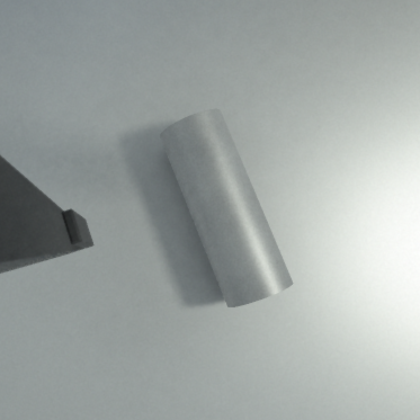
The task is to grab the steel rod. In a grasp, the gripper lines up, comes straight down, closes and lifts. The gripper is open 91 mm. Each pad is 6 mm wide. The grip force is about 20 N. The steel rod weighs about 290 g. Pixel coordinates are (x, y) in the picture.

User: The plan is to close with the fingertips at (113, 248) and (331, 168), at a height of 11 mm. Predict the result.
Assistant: It's held firmly, and lifts cleanly.
